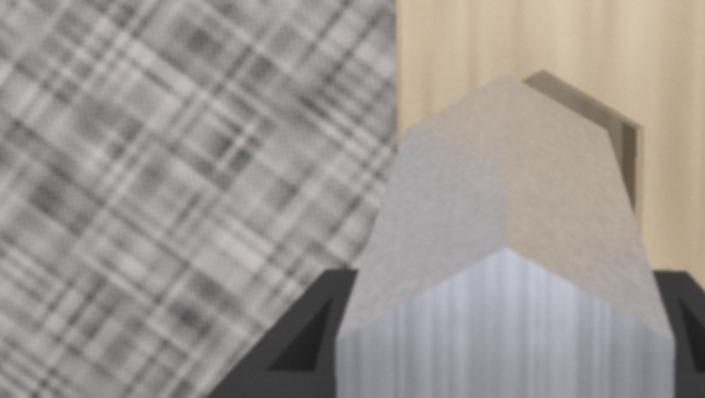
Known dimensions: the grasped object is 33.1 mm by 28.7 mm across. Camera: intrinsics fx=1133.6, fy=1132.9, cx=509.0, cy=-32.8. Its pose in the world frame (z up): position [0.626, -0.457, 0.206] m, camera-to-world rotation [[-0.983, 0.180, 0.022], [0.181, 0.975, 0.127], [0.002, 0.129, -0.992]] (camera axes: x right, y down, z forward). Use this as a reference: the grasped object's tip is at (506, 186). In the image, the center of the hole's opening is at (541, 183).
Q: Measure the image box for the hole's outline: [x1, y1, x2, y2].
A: [447, 83, 637, 281]

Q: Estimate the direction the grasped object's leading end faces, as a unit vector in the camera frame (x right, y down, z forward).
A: [0.00, -0.13, 0.99]

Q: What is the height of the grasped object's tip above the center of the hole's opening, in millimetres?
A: 10.3

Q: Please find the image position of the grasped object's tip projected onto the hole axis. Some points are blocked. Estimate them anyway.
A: (544, 206)

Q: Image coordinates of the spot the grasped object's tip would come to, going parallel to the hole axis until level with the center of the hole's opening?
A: (506, 164)

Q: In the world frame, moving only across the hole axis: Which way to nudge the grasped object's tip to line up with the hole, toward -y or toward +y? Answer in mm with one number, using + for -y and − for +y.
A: -3.9

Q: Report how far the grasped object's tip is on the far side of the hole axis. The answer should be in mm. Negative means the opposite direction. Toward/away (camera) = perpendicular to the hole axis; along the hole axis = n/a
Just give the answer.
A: -3.2

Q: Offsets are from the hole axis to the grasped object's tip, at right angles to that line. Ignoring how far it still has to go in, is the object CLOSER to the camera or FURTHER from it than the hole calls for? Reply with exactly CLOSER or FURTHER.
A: CLOSER

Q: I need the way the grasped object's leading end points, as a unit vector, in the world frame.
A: [0.00, 0.00, -1.00]

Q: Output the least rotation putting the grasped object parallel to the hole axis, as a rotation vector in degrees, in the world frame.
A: [0, 0, 0]

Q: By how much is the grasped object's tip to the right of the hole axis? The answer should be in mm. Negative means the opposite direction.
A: -5.3

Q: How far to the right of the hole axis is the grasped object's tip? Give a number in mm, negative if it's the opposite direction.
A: -5.3
